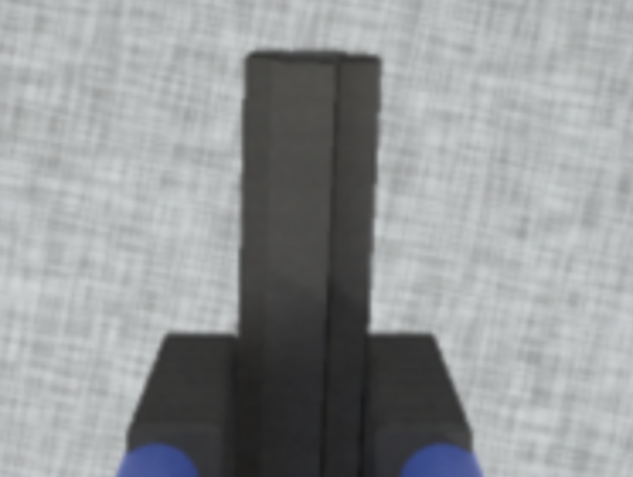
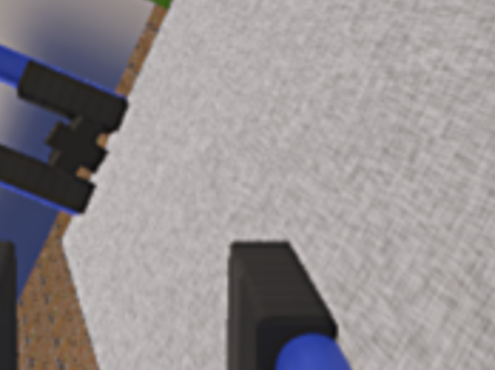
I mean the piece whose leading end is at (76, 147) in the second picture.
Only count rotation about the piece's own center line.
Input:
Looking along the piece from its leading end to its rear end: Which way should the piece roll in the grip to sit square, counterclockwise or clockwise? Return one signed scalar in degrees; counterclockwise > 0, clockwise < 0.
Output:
9

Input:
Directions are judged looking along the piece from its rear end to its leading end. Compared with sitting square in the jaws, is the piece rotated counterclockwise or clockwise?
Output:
Counterclockwise
